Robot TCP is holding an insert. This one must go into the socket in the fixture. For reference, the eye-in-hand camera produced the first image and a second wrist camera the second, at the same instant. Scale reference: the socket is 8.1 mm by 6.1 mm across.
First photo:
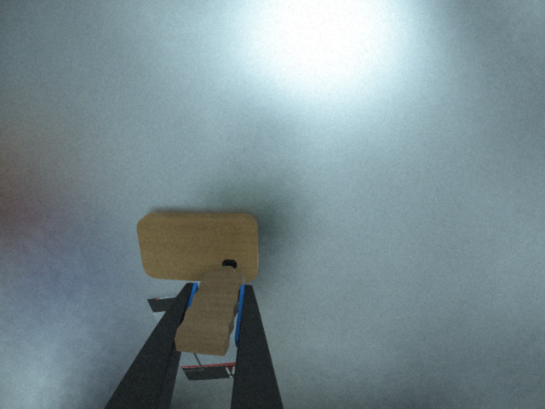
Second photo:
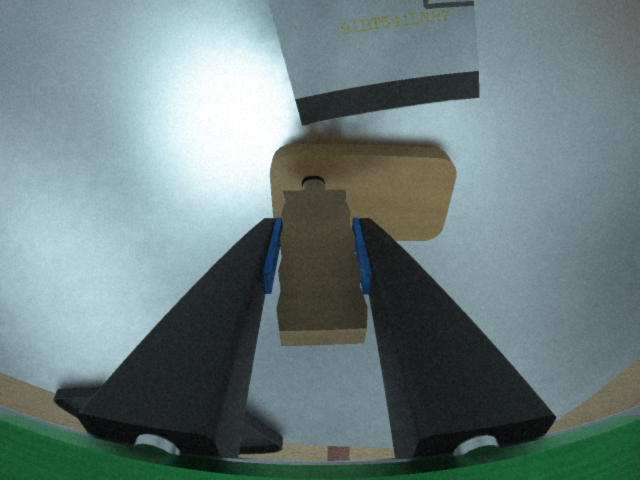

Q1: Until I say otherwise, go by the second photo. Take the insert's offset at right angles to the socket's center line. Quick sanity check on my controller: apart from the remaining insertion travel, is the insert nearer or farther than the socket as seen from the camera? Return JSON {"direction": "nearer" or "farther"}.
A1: {"direction": "nearer"}

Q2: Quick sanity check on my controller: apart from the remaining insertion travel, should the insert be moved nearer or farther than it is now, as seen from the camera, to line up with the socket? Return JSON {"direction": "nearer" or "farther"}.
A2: {"direction": "farther"}

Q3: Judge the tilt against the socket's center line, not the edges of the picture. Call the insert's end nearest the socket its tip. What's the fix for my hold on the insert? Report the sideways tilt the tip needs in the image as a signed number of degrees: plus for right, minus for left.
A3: 2.4°

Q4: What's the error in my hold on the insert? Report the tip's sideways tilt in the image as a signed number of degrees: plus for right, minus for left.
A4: -2.4°
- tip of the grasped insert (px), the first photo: (228, 270)
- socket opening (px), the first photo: (229, 264)
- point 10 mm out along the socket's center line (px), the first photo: (226, 273)
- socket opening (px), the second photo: (313, 183)
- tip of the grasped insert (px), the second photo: (314, 186)
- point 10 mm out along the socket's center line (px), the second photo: (312, 199)
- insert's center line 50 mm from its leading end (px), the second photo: (320, 297)
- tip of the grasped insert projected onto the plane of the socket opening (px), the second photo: (314, 180)
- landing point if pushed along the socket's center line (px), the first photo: (229, 266)
